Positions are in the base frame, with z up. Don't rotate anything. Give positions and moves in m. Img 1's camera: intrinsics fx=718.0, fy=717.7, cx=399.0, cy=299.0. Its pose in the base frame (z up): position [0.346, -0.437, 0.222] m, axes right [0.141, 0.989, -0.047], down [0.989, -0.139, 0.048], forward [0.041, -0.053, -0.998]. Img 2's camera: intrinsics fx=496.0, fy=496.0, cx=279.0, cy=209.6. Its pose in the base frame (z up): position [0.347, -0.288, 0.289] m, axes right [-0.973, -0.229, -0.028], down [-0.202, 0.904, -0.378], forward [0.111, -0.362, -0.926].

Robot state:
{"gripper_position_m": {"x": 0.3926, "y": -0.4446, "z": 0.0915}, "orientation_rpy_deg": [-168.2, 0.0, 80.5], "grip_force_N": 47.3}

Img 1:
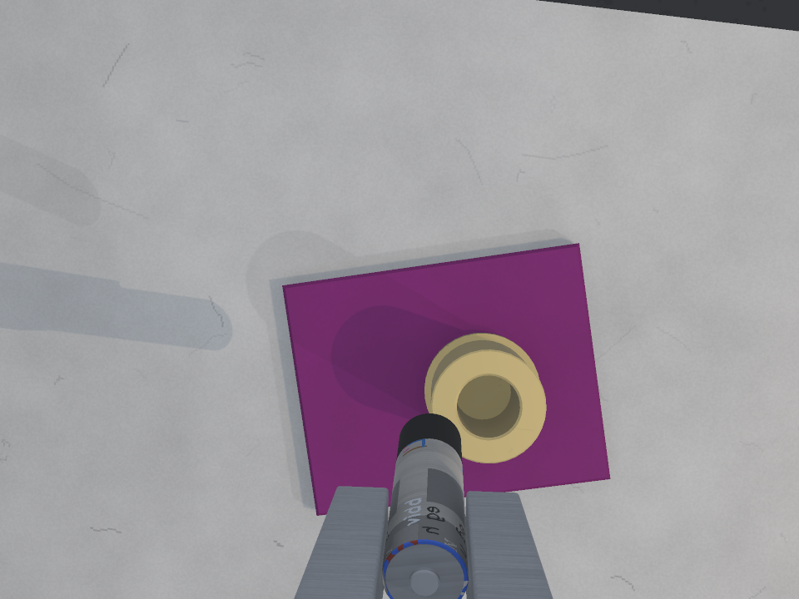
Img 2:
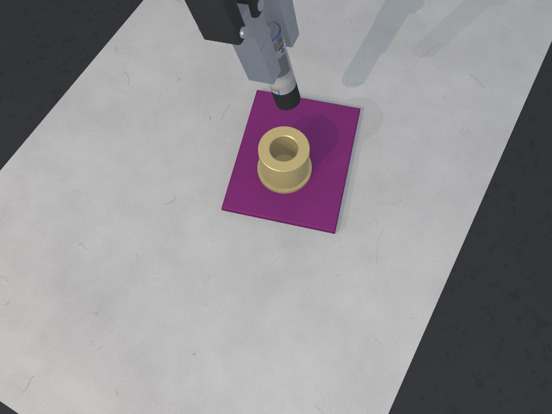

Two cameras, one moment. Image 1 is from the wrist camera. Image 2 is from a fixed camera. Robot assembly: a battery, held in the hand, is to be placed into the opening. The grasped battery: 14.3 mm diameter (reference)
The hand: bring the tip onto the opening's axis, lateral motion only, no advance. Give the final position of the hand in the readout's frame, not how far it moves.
{"x": 0.3919, "y": -0.4290, "z": 0.0915}

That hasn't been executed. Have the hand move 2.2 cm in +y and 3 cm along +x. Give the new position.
{"x": 0.4226, "y": -0.4226, "z": 0.0915}
